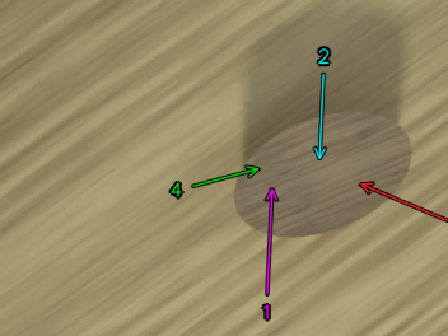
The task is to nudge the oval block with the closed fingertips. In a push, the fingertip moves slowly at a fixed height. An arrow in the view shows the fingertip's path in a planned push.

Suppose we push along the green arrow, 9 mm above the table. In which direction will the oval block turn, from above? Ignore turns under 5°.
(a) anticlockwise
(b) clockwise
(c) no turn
c
